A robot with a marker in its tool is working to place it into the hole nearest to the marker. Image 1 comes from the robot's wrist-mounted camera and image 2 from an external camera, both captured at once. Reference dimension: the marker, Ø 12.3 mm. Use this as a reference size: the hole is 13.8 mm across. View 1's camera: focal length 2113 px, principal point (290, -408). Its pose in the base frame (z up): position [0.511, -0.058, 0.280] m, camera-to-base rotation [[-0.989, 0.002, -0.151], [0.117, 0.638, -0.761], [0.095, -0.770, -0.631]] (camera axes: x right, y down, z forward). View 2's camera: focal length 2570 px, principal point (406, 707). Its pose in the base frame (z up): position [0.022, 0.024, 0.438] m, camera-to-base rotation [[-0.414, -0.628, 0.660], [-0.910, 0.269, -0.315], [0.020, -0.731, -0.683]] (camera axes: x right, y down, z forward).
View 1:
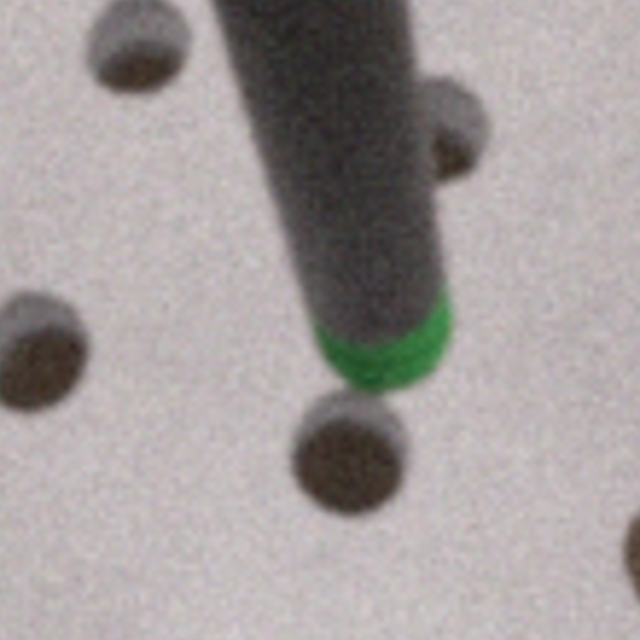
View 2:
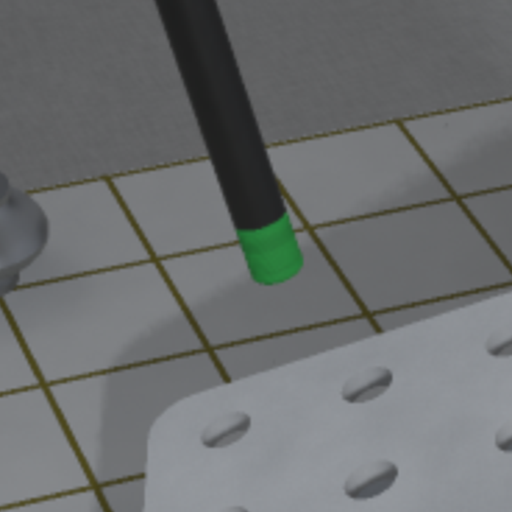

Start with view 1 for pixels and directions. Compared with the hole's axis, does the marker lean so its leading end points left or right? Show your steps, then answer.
Leading end at (383, 325)
50 mm back along its center line: (333, 96)
If it were straight, that would be at (405, 170)
The difference has a component of 71.1 px left
At about 14.76 px/mm, that's 71.1 / 14.76 = 4.8 mm
Its rear end leans asin(4.8 / 50) = 6° that way, so its leading end points right
Answer: right

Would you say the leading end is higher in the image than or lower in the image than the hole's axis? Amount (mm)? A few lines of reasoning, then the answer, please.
Leading end at (383, 325), hole at (349, 452)
Gap along the axis ≈ 63.4 mm
Pushed straight in, it lands at (366, 441)
Its miss has a component of 10.3 px up in the image
Scale that way ≈ 9.43 px/mm
Offset = 10.3 / 9.43 = 1.1 mm
Answer: higher, 1.1 mm

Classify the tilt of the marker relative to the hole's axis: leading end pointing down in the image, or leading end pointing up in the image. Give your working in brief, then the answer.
Leading end at (383, 325)
50 mm back along its center line: (333, 96)
If it were straight, that would be at (405, 170)
The difference has a component of 75.8 px up in the image
At about 14.64 px/mm, that's 75.8 / 14.64 = 5.2 mm
Its rear end leans asin(5.2 / 50) = 6° that way, so its leading end points down in the image
Answer: down
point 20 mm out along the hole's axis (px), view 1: (352, 422)
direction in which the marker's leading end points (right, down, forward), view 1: [0.10, 0.59, 0.80]
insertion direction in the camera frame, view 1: [0.01, 0.51, 0.86]
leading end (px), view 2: (279, 272)
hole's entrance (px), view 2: (370, 479)
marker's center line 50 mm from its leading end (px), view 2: (208, 67)
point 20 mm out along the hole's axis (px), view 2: (341, 417)
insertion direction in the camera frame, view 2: [0.34, 0.68, 0.65]
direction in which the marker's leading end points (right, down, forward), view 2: [0.27, 0.77, 0.57]
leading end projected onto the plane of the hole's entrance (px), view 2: (377, 481)

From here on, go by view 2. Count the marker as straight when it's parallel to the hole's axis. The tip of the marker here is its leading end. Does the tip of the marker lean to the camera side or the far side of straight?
It leans to the camera side, by 6°.

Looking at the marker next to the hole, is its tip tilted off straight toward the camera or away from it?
Its tip is tilted off toward the camera.

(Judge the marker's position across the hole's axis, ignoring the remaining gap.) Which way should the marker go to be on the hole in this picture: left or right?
left
